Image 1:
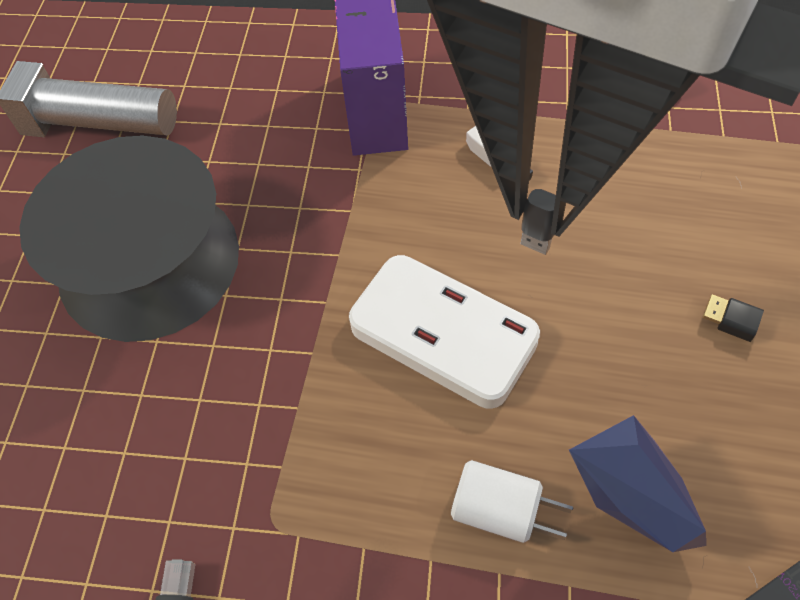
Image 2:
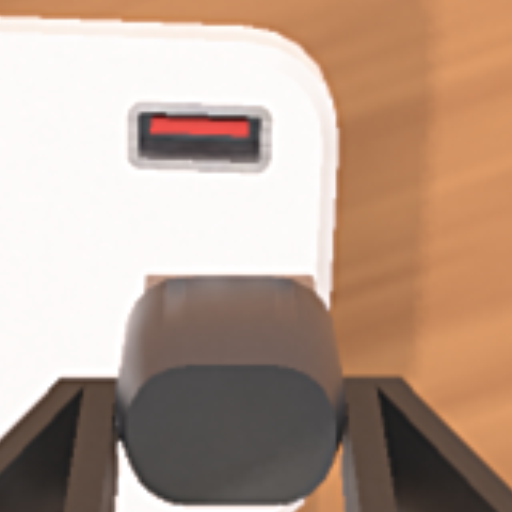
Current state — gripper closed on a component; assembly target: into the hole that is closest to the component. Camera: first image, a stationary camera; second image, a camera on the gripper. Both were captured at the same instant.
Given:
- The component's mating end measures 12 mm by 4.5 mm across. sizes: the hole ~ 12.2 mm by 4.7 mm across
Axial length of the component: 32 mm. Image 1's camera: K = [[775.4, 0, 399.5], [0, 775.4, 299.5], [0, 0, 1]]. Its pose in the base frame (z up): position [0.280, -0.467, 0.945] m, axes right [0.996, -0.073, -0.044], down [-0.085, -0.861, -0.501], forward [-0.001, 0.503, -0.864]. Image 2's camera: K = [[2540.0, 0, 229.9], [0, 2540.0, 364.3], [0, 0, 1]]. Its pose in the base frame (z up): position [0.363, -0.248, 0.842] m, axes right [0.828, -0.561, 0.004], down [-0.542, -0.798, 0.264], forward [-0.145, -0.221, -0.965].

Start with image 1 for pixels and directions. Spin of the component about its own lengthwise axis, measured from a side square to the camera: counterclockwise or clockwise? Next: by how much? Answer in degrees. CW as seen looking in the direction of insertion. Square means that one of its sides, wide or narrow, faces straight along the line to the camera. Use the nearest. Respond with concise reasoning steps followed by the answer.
Across its tip, its midline runs from [522, 240] to [548, 251]
Square to the camera, that would run from [521, 243] to [549, 248]
So it's rolled about 16° clockwise
Answer: clockwise, 16°
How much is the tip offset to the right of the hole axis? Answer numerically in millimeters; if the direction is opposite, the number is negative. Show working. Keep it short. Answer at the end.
Tip at [535, 246], hole at [514, 326]
Gap along the axis ≈ 72.9 mm
Pushed straight in, it lands at [519, 326]
Its miss has a component of 5.7 px right
Scale that way ≈ 1.98 px/mm
Offset = 5.7 / 1.98 = 2.9 mm
Answer: 2.9
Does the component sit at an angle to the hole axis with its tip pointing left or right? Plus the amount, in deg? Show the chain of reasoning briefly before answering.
Tip at [535, 246]
30 mm back along its center line: [543, 203]
If it were straight, that would be at [543, 203]
The difference has a component of 0.0 px left
At about 2.56 px/mm, that's 0.0 / 2.56 = 0.0 mm
Its back end leans asin(0.0 / 30) = 0° that way
Answer: 0°
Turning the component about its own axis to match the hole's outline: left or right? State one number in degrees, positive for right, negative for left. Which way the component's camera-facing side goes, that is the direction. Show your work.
Across its tip, its midline runs from [522, 240] to [548, 251]
Matched to the hole, that would run from [522, 240] to [547, 252]
So it's rolled about 2° right
Answer: -2
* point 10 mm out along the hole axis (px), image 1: [515, 316]
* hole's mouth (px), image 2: [199, 137]
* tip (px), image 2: [228, 303]
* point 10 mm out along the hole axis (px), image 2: [198, 156]
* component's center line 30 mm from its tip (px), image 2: [230, 424]
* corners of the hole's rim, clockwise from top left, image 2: [138, 111], [262, 116], [260, 163], [136, 158]
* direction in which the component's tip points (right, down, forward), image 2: [0.00, -0.26, 0.96]
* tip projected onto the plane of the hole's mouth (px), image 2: [226, 125]
